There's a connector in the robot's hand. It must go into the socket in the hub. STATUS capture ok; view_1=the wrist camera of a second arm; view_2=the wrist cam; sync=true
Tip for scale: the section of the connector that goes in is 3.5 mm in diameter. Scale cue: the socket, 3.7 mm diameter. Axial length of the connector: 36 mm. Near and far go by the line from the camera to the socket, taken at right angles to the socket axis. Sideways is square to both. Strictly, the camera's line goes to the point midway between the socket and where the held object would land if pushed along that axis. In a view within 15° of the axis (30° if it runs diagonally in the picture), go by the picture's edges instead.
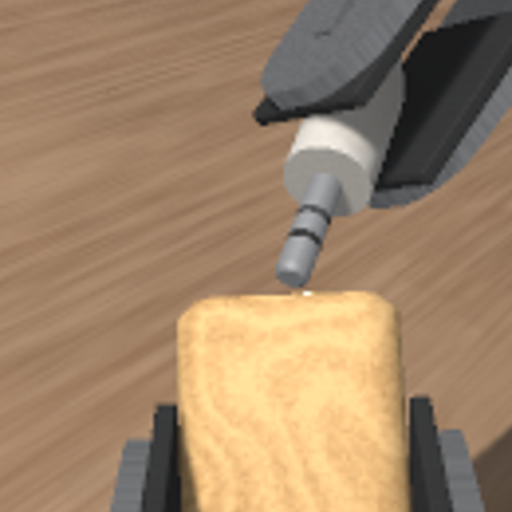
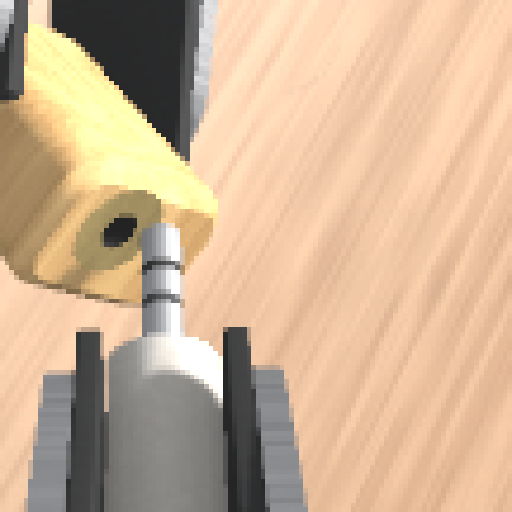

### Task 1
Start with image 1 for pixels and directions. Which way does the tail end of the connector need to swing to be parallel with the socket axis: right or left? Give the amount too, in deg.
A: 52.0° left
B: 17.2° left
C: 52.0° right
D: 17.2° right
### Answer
B

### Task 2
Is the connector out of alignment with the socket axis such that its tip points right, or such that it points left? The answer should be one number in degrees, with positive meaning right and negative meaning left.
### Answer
-17.2

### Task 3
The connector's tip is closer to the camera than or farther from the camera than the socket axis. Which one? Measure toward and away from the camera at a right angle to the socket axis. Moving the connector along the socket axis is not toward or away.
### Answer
Closer

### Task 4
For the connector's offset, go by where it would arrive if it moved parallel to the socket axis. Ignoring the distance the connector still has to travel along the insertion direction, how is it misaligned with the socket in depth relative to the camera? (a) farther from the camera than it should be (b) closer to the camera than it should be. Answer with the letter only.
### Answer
b

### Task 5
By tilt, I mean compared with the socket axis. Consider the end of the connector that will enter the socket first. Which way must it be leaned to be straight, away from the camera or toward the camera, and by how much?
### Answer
Away from the camera, 26.7°
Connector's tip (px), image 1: (290,278)
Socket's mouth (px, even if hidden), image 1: (311,305)
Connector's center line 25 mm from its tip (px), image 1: (352,116)
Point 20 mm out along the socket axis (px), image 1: (302,116)
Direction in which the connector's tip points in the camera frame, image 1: [-0.26, 0.74, -0.62]
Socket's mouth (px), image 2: (118,231)
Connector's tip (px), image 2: (160,231)
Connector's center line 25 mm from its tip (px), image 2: (165,484)
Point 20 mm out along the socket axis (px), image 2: (246,384)
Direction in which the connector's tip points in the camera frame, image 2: [-0.01, -0.81, 0.59]
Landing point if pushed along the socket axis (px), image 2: (147,216)
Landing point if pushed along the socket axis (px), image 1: (291,300)
